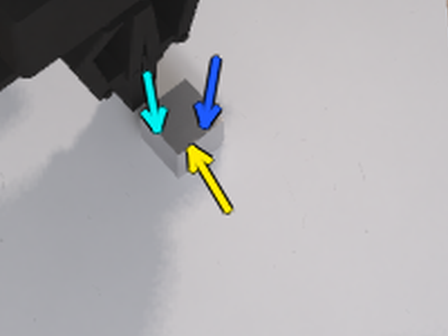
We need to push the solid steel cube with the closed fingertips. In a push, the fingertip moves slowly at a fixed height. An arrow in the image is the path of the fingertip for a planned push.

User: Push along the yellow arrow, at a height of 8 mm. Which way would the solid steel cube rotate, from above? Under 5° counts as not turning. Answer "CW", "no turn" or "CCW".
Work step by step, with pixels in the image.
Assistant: The push goes from (227, 209) to (191, 149).
In the image, it goes mostly up.
The center of mass is at (182, 128). Projected to the push's height, it's at (182, 133).
The push's line passes through the center of mass.
Pushing up, through the center of mass, slides it with almost no turn.
Answer: no turn
